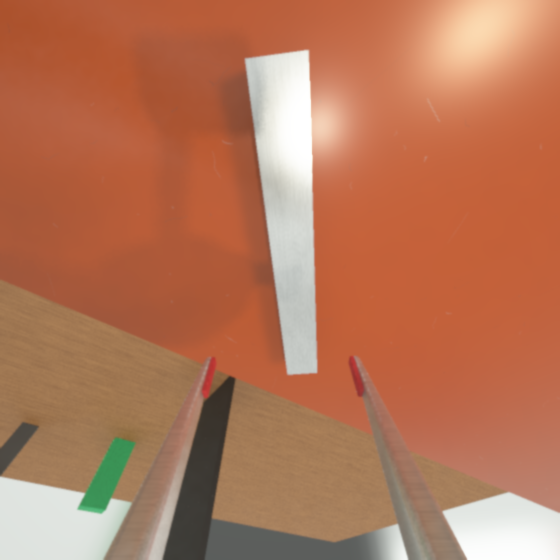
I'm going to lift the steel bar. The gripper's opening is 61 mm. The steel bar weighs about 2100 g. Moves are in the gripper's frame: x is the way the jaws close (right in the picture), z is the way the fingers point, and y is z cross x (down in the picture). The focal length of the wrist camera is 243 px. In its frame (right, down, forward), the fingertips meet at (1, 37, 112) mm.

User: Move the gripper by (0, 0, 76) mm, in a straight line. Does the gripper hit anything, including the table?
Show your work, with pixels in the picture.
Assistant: Path of the gripper's tip: (282, 359) to (281, 272)
Height above the table: 132 mm to 56 mm
Nothing is in the way.
Answer: No.
